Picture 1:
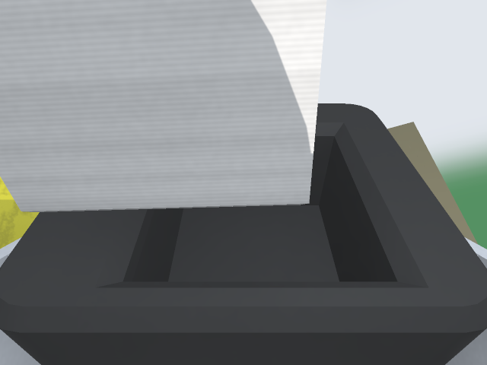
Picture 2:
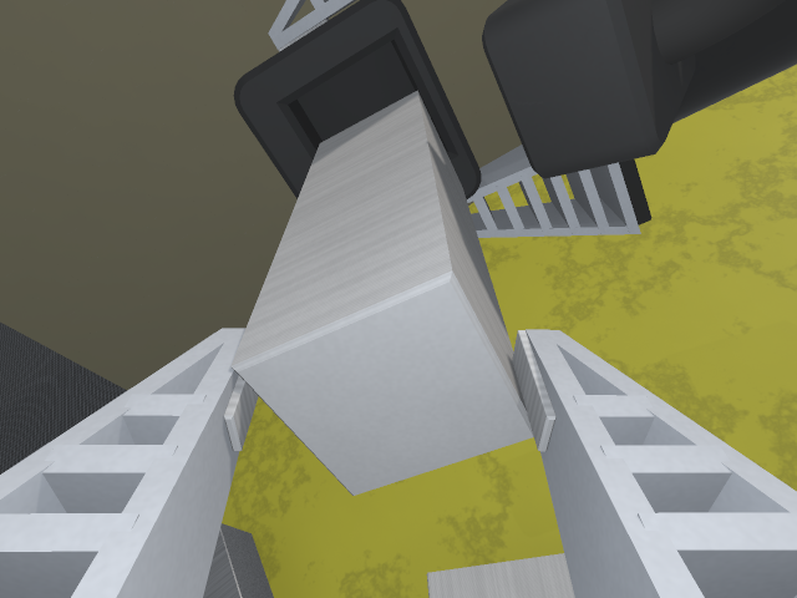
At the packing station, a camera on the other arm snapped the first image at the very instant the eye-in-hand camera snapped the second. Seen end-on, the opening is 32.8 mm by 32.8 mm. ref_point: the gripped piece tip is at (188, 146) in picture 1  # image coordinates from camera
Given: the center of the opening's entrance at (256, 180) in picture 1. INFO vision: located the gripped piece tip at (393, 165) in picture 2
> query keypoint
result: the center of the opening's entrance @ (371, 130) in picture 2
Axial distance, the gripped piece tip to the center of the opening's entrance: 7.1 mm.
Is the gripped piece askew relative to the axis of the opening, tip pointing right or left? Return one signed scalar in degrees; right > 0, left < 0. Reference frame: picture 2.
4
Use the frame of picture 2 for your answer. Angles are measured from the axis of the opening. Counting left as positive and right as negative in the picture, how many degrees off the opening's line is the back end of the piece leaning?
4°
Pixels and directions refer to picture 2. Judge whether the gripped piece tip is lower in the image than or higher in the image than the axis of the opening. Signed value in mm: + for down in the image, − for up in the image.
8
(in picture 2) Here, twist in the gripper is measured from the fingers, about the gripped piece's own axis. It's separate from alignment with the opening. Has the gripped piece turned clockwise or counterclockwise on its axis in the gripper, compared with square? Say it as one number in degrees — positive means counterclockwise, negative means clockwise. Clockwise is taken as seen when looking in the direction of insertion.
28
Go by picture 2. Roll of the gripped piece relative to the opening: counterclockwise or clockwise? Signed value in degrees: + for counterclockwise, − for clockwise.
-1
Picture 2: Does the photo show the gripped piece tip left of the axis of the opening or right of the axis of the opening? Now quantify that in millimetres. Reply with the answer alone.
6 mm right
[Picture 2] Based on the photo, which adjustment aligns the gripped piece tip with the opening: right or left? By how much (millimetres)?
6 mm left
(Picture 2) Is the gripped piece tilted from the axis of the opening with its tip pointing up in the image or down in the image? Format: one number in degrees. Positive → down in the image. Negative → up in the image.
-6
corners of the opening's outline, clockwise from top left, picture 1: (170, 127), (336, 127), (403, 271), (118, 271)
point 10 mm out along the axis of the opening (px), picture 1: (258, 123)
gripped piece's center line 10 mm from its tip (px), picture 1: (175, 72)
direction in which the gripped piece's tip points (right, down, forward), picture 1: [0.05, 0.83, 0.56]
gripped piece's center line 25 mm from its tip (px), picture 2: (393, 202)
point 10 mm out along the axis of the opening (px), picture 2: (372, 137)
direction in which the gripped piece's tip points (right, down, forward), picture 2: [-0.01, -0.56, 0.83]
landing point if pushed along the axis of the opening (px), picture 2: (391, 159)
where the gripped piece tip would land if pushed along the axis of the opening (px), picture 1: (193, 185)
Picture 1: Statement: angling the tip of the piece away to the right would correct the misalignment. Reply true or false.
false
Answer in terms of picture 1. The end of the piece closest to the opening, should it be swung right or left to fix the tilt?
It should be swung left.
